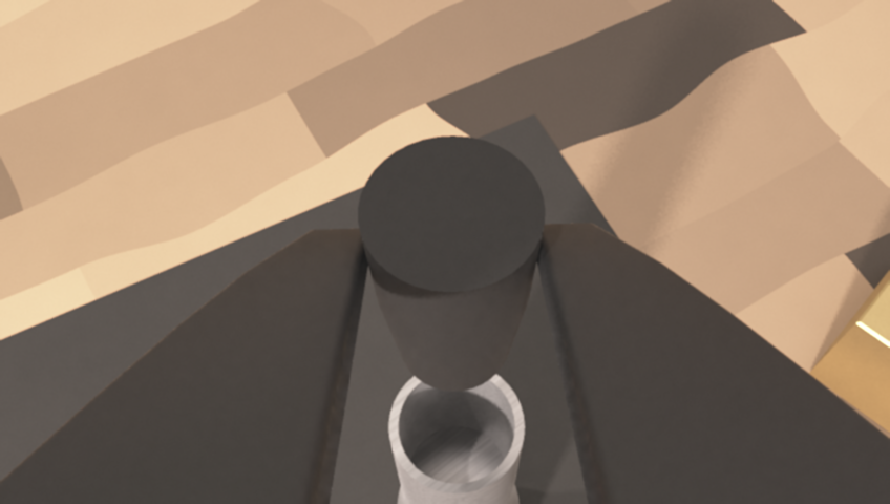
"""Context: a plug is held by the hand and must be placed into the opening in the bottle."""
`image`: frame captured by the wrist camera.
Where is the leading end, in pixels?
(454,339)
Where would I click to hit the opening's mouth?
(456,425)
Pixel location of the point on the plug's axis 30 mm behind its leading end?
(451,217)
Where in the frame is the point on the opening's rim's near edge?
(457,483)
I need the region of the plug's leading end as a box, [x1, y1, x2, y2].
[398, 290, 510, 391]
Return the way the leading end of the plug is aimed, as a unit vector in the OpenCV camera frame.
[0.02, 0.52, 0.86]
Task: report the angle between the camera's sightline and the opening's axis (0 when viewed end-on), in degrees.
18°
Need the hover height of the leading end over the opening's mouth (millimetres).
33.5 mm
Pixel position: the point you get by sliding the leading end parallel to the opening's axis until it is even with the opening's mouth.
(456,417)
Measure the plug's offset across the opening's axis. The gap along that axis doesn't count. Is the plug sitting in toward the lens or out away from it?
out
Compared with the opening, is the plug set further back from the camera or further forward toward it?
Further back
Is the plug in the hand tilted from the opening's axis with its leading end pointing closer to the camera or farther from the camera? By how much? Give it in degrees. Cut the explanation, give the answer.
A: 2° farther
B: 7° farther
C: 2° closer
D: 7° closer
C
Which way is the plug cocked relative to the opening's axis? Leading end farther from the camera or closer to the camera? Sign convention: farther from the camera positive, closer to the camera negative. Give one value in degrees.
-2
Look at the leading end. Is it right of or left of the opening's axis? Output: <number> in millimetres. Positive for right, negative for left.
-0.1
